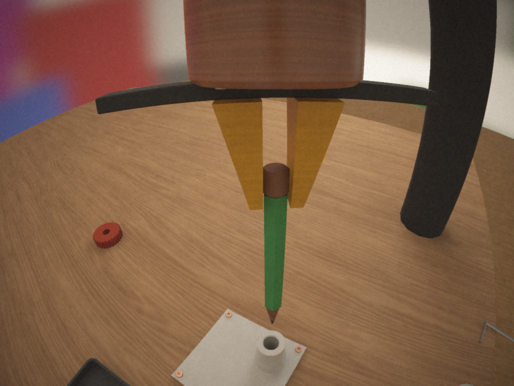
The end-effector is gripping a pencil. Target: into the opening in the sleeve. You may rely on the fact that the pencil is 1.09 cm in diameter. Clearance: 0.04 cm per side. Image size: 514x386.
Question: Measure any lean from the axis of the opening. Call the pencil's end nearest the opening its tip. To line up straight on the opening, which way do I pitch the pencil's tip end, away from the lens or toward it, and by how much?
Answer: Away from the lens, 3°
